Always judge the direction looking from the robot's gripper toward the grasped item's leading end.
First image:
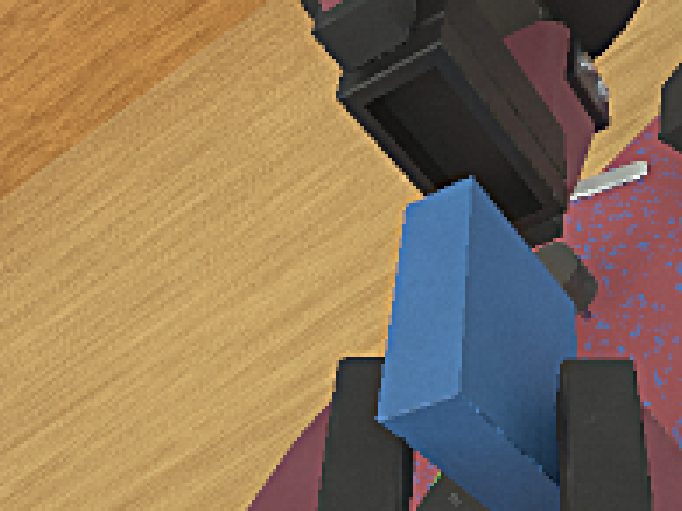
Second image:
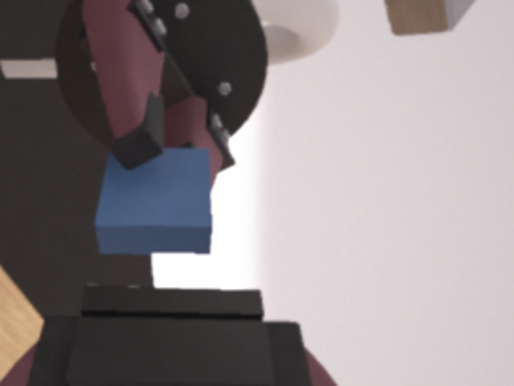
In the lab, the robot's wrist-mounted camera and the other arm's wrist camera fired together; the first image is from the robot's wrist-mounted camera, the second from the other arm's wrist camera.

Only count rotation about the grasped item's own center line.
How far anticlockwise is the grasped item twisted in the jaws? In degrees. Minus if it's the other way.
31
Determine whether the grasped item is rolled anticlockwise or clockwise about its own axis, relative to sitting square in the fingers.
Anticlockwise
